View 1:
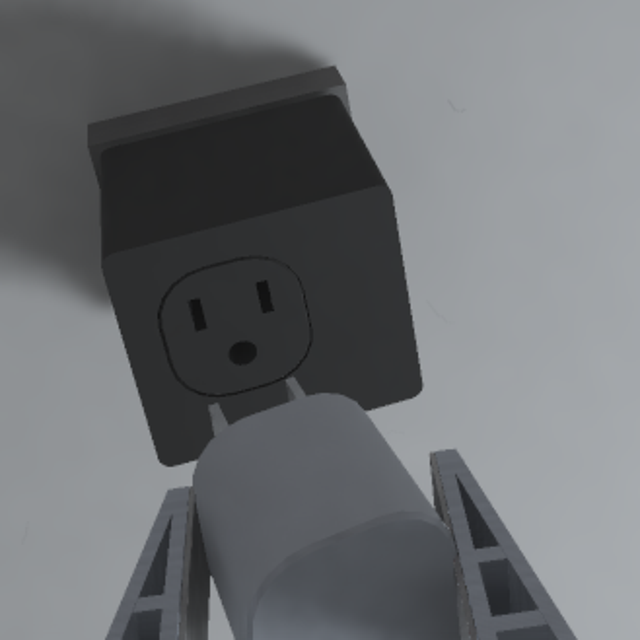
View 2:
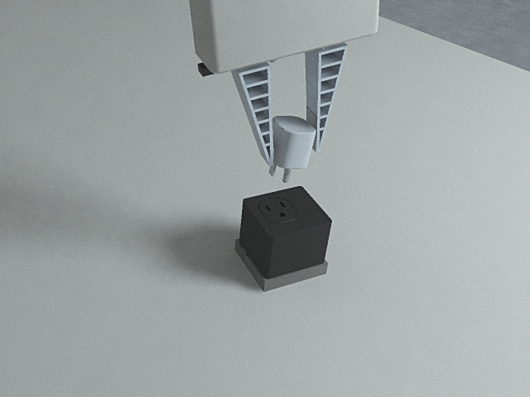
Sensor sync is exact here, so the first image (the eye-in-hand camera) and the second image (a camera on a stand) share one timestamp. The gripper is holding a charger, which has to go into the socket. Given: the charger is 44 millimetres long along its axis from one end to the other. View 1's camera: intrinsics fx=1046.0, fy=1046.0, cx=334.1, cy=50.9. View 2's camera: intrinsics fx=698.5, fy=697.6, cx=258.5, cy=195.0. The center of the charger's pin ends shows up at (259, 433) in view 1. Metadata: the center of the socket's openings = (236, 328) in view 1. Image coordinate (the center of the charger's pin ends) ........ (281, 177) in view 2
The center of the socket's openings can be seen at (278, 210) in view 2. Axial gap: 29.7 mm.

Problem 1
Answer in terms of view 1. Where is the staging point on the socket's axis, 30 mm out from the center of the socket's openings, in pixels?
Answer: (260, 440)
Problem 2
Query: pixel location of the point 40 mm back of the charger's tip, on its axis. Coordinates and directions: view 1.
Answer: (351, 612)
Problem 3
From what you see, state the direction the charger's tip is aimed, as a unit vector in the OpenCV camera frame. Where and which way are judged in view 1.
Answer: [-0.36, -0.23, 0.91]
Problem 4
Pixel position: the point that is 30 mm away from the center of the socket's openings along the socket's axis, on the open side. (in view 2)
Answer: (282, 178)
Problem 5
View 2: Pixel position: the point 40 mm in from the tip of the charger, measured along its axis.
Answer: (293, 128)
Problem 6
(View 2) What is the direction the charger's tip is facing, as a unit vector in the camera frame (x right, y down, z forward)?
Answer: [-0.19, 0.87, 0.45]
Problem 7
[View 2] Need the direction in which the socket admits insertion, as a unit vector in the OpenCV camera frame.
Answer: [-0.09, 0.80, 0.60]
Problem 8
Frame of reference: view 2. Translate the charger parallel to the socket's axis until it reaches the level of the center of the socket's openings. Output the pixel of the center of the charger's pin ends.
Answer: (277, 209)
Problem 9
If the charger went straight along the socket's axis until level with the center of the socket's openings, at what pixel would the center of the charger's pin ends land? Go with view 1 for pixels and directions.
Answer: (235, 323)
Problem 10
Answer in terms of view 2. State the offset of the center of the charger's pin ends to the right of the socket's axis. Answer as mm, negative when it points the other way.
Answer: -0.5
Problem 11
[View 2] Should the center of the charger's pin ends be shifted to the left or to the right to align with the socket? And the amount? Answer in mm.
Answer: right, 0.5 mm
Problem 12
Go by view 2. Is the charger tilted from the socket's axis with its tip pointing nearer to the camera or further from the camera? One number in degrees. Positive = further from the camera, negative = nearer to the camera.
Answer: -10
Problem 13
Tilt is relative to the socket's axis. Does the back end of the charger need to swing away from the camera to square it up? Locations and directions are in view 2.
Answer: No
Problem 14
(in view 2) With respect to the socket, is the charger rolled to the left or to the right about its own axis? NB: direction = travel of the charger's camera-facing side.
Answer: left
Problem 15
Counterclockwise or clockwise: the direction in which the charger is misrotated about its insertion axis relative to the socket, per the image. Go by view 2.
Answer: clockwise
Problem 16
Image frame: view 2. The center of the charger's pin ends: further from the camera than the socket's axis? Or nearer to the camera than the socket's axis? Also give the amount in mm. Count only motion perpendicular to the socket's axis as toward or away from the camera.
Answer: further, 0.9 mm
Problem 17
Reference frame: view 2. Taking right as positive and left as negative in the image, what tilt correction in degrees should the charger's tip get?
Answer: 5°
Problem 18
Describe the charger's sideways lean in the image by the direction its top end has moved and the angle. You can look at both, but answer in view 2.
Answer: Right, 5°
